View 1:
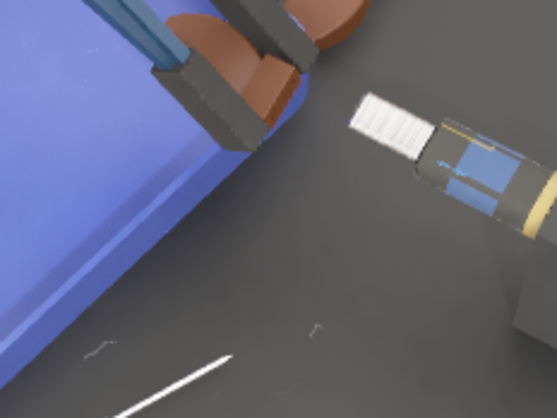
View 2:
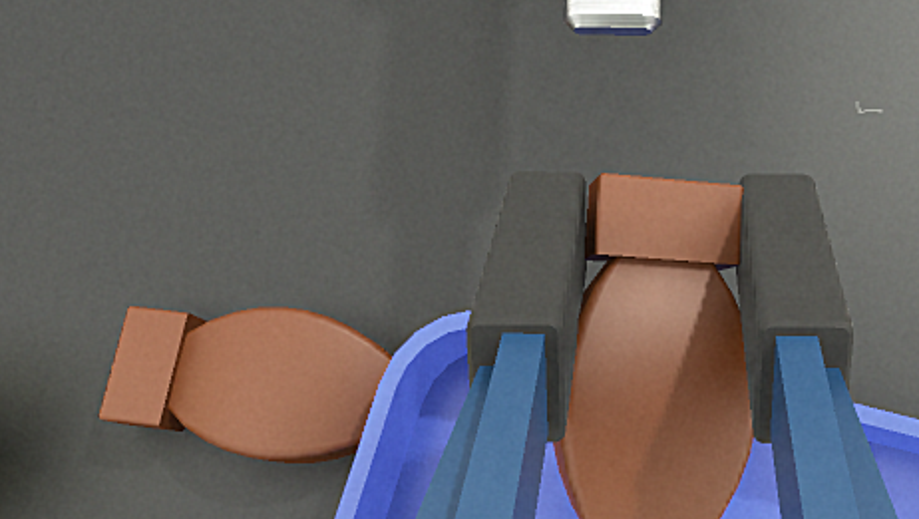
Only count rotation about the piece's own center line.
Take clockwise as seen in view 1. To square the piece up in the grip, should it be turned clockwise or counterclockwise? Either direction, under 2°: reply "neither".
Clockwise

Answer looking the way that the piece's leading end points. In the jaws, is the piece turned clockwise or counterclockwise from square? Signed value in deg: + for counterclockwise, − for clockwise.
-10.9

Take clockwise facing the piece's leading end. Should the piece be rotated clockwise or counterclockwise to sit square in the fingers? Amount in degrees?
10.9° clockwise

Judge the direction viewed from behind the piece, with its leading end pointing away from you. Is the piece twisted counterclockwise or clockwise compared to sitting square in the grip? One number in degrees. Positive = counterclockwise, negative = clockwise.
-10.9
